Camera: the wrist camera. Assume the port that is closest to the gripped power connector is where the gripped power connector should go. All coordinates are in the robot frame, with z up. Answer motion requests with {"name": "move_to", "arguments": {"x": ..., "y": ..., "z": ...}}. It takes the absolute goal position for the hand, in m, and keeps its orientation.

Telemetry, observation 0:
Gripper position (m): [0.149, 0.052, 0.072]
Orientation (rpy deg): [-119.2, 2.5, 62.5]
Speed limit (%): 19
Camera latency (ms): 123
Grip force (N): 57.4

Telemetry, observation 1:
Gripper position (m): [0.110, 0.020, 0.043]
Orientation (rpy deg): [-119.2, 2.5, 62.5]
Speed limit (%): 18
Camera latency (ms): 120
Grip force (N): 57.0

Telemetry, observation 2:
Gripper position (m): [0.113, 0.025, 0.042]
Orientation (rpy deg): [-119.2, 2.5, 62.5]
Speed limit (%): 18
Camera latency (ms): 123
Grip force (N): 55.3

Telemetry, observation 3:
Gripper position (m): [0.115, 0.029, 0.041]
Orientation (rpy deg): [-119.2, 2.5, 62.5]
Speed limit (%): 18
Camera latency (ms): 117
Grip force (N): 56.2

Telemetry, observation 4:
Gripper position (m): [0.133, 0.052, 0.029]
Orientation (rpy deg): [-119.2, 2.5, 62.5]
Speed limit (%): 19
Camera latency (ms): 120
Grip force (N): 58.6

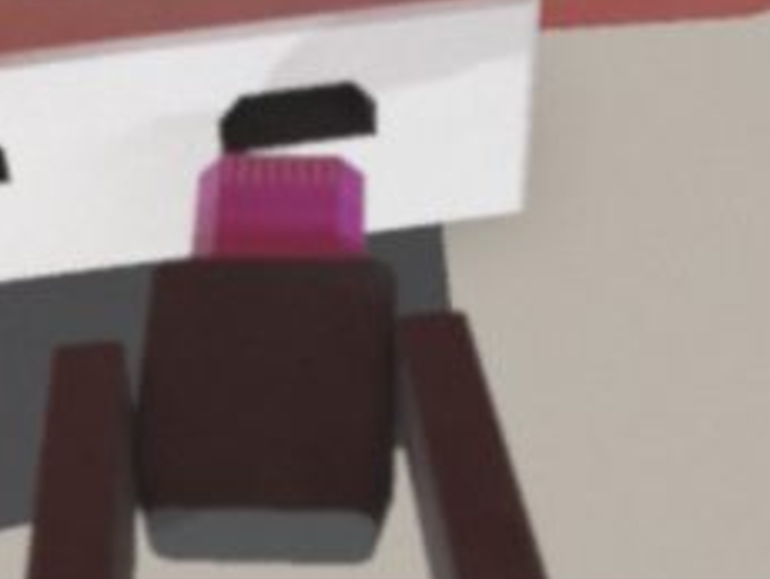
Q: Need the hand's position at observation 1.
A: [0.110, 0.020, 0.043]
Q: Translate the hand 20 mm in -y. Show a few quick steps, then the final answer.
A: Now at [0.133, 0.052, 0.029]
Move by [0.000, -0.020, 0.000]
x: 0.133 + 0.000 = 0.133
y: 0.052 - 0.020 = 0.032
z: 0.029 + 0.000 = 0.029
Answer: {"name": "move_to", "arguments": {"x": 0.133, "y": 0.032, "z": 0.029}}
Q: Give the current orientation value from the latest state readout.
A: [-119.2, 2.5, 62.5]
